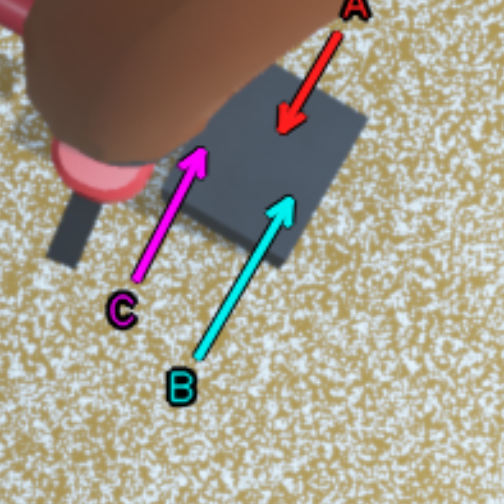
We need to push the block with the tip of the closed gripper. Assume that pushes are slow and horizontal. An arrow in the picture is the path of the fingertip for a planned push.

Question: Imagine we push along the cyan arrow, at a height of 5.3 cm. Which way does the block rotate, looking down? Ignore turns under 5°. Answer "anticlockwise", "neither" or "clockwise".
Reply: anticlockwise
